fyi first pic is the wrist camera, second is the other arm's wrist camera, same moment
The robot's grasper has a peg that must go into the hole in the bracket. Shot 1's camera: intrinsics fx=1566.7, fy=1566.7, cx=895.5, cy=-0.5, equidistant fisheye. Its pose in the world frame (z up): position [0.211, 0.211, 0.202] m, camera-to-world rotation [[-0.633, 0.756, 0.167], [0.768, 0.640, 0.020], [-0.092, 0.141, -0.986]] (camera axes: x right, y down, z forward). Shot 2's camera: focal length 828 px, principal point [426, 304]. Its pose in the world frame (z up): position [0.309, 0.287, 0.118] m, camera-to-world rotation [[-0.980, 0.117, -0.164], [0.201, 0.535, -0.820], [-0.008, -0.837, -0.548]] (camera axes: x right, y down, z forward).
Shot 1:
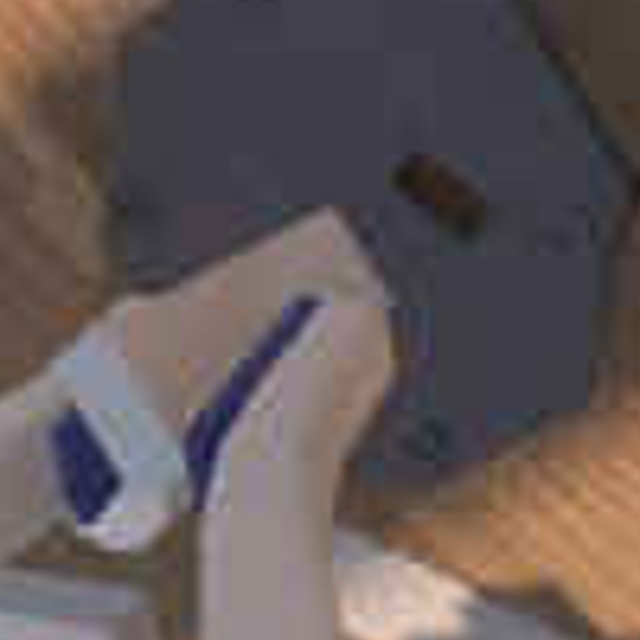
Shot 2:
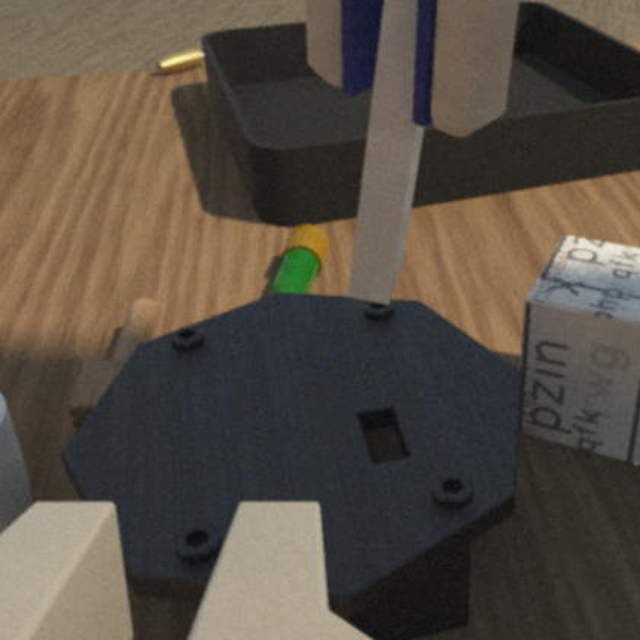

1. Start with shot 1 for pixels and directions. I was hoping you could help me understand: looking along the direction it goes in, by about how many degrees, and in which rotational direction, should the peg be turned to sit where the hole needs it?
23° counterclockwise

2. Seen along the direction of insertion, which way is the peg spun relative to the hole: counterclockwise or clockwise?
It's spun clockwise.

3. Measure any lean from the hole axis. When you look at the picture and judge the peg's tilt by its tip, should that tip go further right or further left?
The tip should go further right.

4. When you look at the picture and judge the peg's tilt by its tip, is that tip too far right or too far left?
The tip is too far left.

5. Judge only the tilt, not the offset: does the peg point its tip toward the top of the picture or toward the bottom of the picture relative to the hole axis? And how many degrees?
Down, 6 degrees

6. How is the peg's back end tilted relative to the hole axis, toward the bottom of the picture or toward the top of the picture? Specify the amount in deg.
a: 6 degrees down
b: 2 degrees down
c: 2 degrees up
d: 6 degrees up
d

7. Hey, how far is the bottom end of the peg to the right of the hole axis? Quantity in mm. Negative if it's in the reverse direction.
0.1

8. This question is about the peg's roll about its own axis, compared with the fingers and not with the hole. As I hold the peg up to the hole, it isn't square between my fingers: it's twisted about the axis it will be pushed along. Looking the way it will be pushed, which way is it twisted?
Counterclockwise

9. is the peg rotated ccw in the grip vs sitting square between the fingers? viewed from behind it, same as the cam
yes

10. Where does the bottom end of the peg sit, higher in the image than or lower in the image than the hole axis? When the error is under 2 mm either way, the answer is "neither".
neither
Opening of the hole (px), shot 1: [440, 197]
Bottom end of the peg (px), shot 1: [342, 268]
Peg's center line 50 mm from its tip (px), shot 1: [146, 396]
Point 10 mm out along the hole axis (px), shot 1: [409, 219]
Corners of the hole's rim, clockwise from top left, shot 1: [413, 148], [492, 209], [468, 246], [389, 185]
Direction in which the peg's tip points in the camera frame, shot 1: [-0.03, -0.04, 1.00]
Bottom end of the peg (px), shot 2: [376, 278]
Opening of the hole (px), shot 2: [382, 433]
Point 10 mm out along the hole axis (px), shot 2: [380, 385]
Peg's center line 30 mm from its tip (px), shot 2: [405, 73]
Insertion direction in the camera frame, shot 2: [0.01, 0.84, 0.55]
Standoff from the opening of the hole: 29.5 mm
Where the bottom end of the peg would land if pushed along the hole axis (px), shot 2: [383, 433]
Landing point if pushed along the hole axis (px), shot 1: [441, 196]

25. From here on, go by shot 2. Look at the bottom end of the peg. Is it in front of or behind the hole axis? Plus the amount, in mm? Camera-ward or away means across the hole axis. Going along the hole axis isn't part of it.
0.0 mm
